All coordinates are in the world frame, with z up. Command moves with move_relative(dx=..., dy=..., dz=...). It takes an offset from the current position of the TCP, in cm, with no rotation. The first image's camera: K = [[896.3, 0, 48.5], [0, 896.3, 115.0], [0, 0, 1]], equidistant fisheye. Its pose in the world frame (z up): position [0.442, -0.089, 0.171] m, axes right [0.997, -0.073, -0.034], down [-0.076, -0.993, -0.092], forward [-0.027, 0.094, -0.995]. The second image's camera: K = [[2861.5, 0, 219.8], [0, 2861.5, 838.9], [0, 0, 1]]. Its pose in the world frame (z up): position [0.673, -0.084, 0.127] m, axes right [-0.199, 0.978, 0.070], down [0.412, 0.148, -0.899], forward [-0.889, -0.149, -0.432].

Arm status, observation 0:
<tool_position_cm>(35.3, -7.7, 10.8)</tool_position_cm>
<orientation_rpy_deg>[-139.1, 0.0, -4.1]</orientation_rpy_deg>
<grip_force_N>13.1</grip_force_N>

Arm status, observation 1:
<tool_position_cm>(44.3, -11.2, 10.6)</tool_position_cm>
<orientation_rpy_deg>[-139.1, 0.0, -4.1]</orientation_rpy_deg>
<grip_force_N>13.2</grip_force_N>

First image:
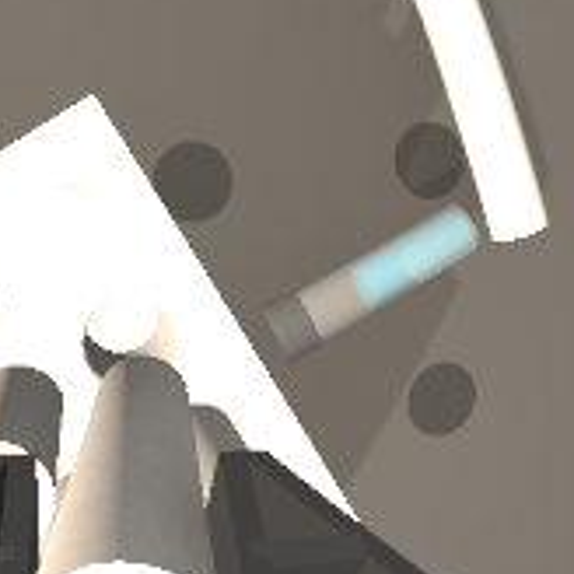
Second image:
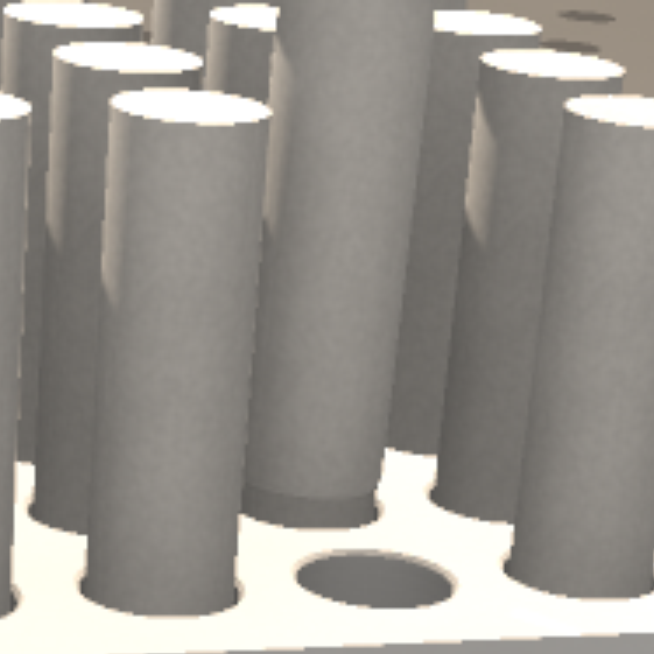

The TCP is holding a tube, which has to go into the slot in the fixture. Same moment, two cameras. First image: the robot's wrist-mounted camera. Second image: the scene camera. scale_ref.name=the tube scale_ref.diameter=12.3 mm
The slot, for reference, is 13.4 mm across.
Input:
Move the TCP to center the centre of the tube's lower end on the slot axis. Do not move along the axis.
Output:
move_relative(dx=-0.1, dy=0.6, dz=0.0)

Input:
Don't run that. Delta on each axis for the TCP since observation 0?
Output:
(9.0, -3.5, -0.2)

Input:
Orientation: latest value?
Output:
[-139.1, 0.0, -4.1]

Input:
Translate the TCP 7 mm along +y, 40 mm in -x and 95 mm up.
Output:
move_relative(dx=-4.0, dy=0.7, dz=9.5)
